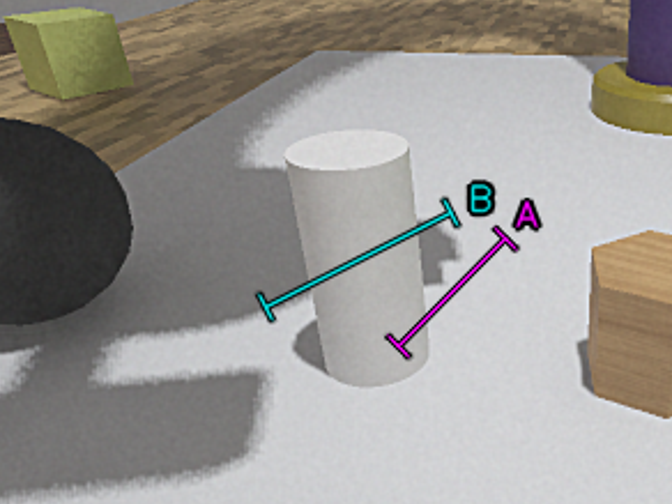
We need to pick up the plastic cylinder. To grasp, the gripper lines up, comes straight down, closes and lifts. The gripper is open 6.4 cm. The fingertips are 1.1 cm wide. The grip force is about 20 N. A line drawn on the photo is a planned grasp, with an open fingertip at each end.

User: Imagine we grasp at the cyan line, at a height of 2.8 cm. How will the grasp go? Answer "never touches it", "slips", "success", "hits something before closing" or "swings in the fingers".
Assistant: success
